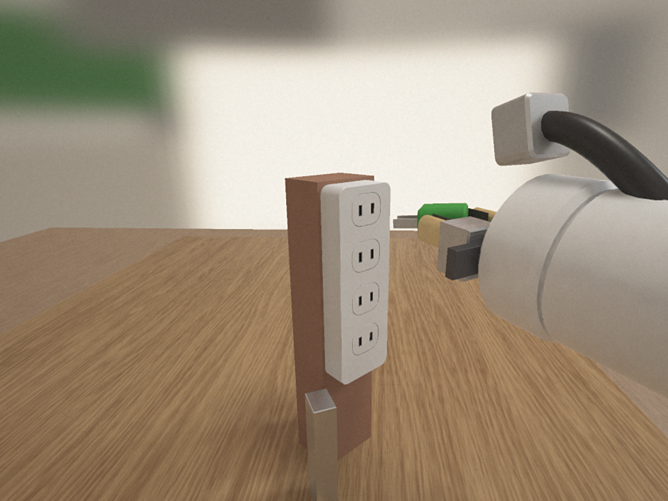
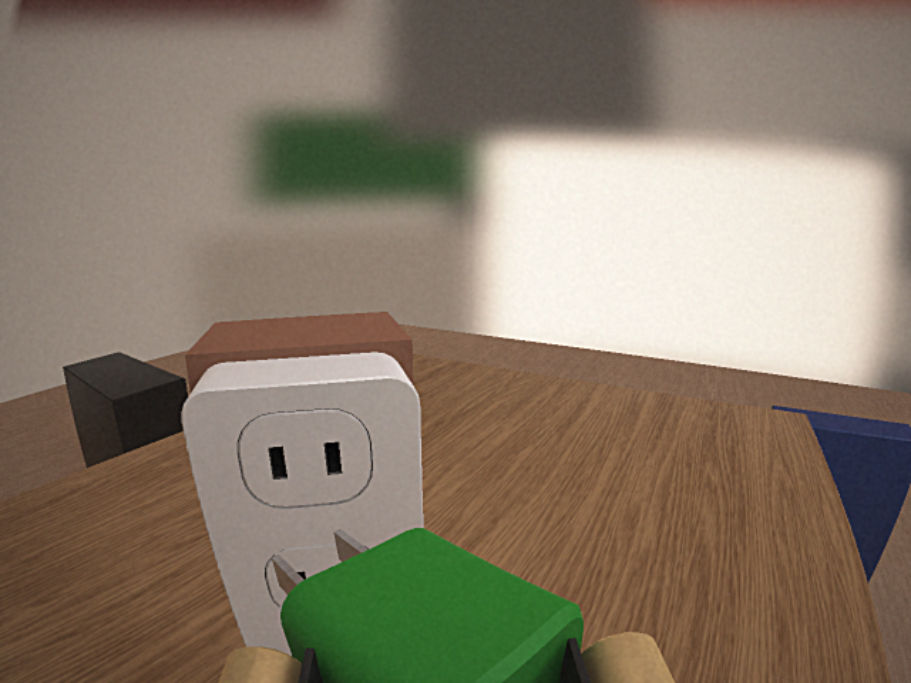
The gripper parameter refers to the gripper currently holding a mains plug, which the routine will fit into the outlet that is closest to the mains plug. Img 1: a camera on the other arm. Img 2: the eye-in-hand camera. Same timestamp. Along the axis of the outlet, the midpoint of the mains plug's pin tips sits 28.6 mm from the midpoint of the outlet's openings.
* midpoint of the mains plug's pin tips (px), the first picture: [395, 221]
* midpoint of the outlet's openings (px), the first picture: [366, 209]
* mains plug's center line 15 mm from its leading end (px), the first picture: [416, 221]
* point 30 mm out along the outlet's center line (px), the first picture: [397, 215]
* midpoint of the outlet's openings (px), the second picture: [305, 461]
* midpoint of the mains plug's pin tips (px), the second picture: [309, 556]
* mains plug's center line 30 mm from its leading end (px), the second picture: [419, 647]
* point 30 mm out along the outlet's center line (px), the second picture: [308, 540]
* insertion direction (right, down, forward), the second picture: [-0.29, -0.23, 0.93]
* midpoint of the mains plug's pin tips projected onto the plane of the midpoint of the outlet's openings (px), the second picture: [305, 479]
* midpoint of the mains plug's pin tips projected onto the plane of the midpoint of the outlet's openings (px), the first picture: [366, 215]
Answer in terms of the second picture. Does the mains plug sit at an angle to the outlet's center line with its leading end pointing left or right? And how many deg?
left, 27 degrees
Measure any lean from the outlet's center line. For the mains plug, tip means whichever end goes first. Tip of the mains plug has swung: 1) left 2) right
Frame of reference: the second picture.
1
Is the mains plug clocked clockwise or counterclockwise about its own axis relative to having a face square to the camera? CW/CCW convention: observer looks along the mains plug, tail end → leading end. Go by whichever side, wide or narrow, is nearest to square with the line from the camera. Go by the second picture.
clockwise
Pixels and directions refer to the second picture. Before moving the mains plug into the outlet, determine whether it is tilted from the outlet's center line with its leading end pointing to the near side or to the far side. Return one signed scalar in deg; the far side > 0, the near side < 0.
8
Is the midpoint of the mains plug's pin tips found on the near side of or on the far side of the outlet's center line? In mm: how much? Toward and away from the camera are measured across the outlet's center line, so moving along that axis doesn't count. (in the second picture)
far side, 4.7 mm
